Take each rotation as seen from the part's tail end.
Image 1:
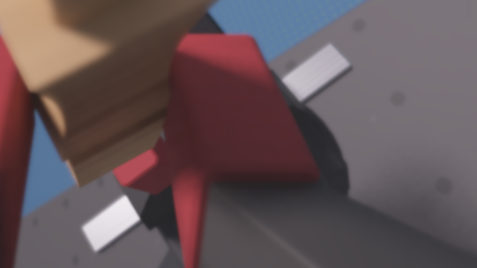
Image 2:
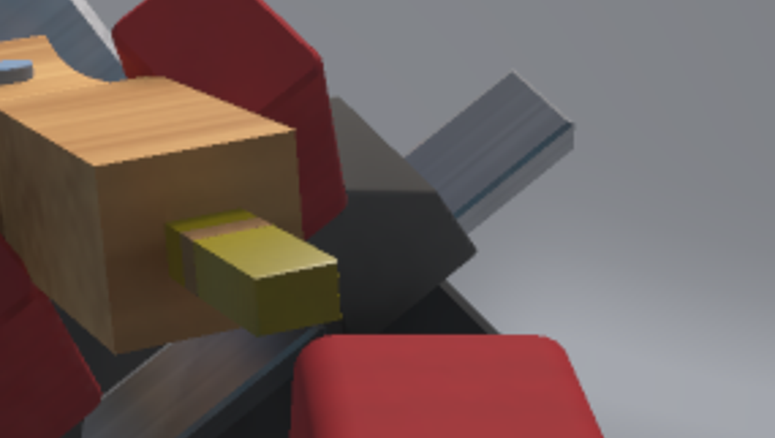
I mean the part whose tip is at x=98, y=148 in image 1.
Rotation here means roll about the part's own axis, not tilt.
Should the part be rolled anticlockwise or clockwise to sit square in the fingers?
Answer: clockwise
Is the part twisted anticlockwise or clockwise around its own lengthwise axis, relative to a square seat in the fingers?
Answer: anticlockwise
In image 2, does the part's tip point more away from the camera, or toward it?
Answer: toward
